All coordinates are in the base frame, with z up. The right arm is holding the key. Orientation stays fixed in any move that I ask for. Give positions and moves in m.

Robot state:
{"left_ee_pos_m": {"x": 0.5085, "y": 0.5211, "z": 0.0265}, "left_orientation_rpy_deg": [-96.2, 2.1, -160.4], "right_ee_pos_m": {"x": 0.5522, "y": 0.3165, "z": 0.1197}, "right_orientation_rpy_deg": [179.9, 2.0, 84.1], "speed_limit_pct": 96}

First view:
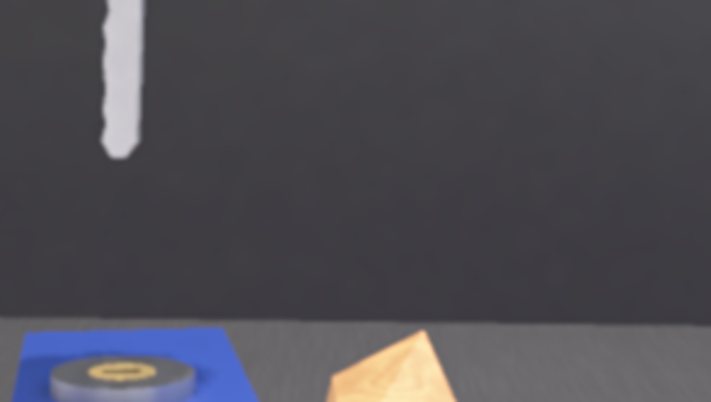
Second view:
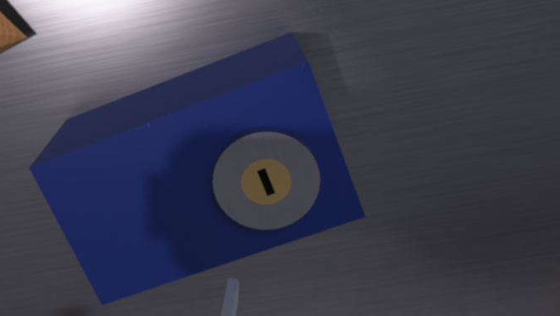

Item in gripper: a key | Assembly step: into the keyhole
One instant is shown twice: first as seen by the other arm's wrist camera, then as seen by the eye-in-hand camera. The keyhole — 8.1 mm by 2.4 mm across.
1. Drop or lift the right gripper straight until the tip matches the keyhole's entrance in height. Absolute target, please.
{"x": 0.5522, "y": 0.3165, "z": 0.0790}

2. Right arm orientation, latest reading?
[179.9, 2.0, 84.1]

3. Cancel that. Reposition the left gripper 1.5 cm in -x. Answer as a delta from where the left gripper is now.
{"x": -0.0150, "y": 0.0000, "z": 0.0000}
